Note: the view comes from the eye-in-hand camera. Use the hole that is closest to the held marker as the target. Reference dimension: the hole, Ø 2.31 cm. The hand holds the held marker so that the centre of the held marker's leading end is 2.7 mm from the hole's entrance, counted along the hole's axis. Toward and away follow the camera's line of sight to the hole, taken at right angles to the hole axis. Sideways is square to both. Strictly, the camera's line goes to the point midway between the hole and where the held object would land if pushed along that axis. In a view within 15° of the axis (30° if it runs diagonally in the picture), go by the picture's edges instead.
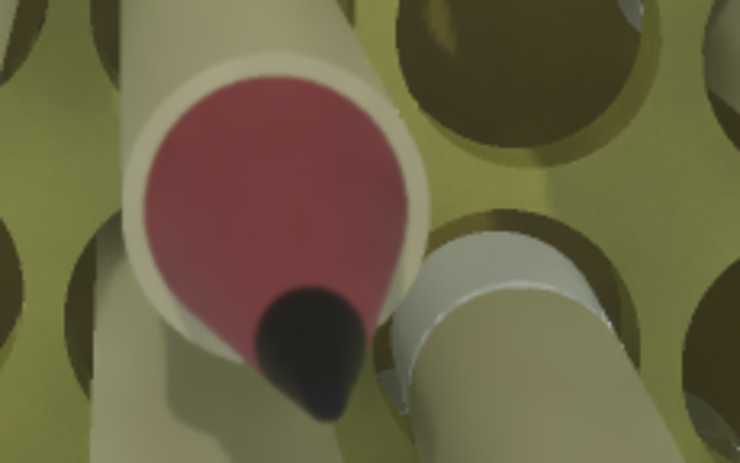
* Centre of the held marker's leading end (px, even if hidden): [495, 332]
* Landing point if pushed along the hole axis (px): [489, 320]

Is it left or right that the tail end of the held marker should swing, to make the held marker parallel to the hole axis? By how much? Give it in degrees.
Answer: Right, 2.5°

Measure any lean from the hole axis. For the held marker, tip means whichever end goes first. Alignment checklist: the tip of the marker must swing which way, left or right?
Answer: left

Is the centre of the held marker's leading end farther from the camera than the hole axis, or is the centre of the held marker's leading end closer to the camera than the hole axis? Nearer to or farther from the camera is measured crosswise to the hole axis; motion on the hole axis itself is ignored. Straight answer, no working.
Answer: Closer
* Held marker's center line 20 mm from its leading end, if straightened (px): [545, 429]

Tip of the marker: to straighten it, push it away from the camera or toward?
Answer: Away

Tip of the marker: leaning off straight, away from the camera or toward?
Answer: Toward
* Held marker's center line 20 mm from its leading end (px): [539, 442]
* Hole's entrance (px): [506, 346]
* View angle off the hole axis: 22.2°

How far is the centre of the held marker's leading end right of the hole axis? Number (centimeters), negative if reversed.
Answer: -0.03
